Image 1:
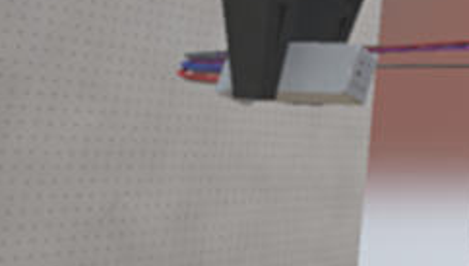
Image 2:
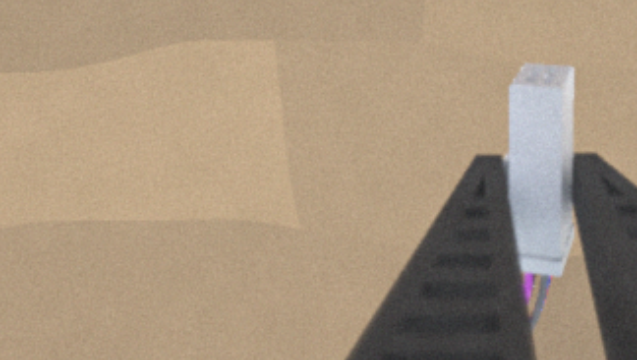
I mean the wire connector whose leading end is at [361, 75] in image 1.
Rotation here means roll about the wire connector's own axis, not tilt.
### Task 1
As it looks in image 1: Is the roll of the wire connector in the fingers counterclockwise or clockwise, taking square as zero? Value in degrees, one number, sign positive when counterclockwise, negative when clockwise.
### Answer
-16
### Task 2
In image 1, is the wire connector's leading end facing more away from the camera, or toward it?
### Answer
Toward
